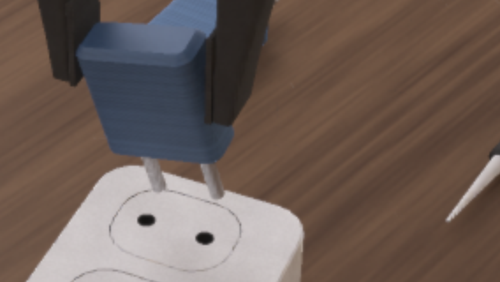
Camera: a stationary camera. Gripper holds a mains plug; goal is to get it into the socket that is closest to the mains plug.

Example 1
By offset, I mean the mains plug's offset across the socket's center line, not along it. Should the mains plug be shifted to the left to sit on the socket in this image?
Yes
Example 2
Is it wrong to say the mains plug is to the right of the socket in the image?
No
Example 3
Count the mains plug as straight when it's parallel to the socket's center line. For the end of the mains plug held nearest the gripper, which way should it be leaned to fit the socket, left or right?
right
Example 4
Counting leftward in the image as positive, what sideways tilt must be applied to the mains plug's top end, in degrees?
-14°
